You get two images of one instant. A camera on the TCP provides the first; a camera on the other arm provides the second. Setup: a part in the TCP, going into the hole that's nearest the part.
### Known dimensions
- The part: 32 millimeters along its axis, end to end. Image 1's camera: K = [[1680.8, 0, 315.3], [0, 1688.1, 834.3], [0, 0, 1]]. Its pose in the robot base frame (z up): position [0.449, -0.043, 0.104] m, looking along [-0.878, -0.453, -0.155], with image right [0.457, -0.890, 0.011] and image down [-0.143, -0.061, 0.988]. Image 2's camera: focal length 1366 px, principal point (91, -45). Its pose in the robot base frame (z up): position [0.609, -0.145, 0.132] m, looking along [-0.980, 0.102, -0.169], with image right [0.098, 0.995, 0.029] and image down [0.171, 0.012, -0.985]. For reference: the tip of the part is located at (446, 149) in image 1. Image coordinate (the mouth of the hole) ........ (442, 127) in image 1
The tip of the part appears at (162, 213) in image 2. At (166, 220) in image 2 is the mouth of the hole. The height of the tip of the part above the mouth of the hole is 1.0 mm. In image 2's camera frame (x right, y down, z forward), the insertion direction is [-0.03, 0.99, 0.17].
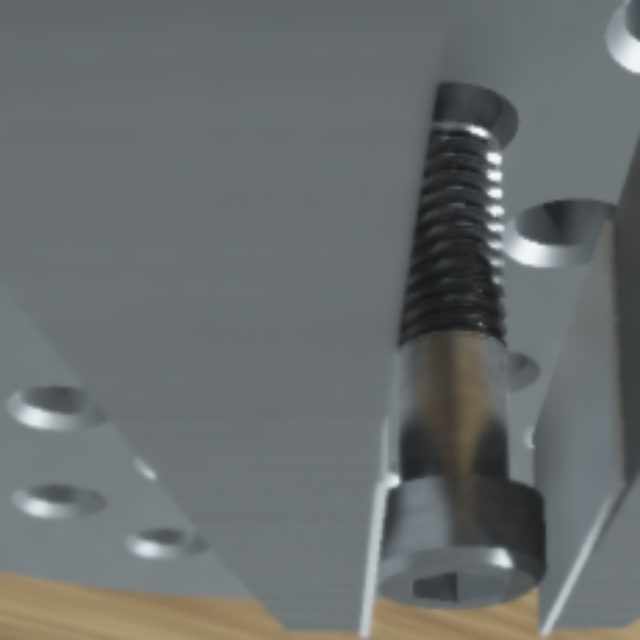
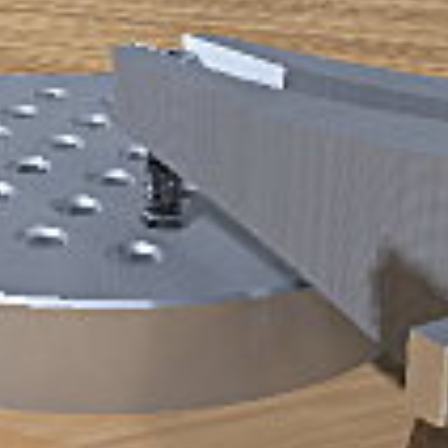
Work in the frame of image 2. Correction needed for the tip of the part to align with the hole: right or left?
right
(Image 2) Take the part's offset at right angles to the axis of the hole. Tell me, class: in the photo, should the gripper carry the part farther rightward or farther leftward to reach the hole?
It should carry it farther rightward.
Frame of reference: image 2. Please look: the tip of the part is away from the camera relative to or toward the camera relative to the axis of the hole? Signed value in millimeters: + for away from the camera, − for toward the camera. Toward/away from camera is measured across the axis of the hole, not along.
+0.7
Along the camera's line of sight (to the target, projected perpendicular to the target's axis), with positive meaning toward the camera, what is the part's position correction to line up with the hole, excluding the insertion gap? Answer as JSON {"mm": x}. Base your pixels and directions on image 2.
{"mm": 0.7}
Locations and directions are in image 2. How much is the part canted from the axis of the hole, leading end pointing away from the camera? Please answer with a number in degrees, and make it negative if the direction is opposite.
0
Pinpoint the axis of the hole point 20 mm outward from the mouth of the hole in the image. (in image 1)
(449, 394)
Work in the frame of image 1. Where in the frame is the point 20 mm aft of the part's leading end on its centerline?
(452, 414)
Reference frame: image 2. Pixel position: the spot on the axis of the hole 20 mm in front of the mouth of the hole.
(170, 122)
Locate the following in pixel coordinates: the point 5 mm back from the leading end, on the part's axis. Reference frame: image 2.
(163, 189)
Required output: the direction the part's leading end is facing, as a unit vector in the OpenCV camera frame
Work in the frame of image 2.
[-0.03, 0.99, 0.17]
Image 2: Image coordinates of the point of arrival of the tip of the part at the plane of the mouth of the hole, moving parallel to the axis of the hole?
(162, 218)
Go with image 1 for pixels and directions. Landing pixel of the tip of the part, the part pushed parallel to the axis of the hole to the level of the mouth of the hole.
(445, 135)
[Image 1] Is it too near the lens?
No
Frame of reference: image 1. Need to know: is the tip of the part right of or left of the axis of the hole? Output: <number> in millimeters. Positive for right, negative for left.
+0.2
